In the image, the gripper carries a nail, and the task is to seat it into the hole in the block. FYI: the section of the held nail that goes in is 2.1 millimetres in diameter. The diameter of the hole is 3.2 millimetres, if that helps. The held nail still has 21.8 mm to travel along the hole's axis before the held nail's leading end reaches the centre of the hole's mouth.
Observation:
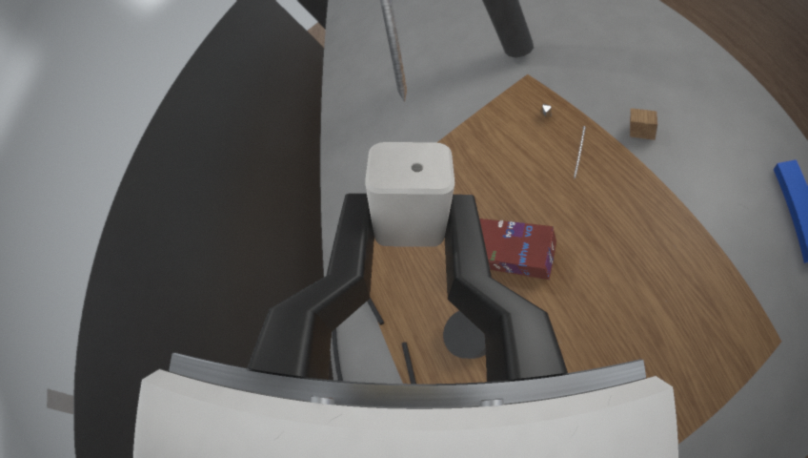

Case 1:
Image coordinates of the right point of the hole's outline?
(423, 167)

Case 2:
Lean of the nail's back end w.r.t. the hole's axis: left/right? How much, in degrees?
Left, 7.3°

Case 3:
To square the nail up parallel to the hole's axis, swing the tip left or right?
Left

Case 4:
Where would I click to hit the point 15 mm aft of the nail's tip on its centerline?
(393, 41)

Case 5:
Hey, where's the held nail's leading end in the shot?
(404, 101)

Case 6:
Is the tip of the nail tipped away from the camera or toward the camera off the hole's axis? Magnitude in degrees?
Away, 0.8°

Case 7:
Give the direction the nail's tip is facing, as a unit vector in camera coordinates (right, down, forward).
[0.14, 0.51, 0.85]

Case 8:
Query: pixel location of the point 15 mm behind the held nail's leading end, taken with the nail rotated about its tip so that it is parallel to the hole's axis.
(403, 40)

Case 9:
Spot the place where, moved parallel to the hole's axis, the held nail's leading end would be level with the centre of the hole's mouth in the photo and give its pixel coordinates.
(405, 167)

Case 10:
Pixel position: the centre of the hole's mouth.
(417, 167)

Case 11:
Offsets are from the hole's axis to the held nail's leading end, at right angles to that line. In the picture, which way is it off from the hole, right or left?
left

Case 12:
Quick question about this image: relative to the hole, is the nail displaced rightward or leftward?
It's displaced leftward.

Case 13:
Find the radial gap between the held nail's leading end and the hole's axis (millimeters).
3 mm
